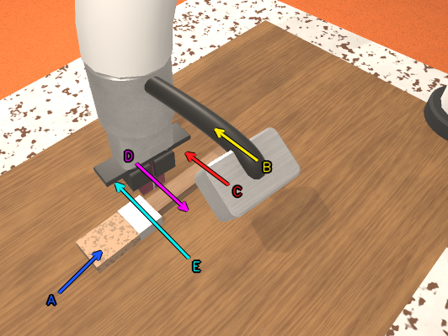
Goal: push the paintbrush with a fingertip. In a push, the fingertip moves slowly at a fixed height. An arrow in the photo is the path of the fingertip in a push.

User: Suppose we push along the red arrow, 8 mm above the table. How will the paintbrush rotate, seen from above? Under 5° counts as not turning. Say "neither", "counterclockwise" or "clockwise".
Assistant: counterclockwise
